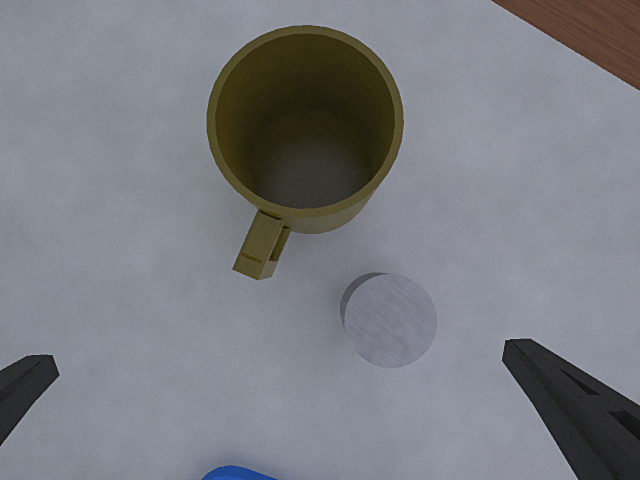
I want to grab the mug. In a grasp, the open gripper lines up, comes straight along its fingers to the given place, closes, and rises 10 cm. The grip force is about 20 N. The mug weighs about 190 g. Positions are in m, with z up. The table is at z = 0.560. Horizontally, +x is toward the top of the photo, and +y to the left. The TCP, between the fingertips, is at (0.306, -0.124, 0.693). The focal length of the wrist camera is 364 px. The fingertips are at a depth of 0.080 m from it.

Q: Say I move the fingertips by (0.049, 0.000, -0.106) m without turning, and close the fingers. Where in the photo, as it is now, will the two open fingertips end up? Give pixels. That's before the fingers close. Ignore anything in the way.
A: (210, 213) and (398, 206)

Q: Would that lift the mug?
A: Yes.

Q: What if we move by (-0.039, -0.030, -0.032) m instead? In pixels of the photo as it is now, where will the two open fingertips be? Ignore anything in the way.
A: (228, 468) and (556, 457)

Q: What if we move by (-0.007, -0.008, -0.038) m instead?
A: (167, 354) and (470, 344)

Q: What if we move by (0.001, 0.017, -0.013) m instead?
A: (28, 346) and (409, 334)

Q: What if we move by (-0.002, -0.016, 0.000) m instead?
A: (130, 372) and (577, 357)

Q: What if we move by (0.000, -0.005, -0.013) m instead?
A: (113, 350) and (496, 337)

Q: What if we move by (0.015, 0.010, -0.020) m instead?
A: (75, 291) and (430, 279)
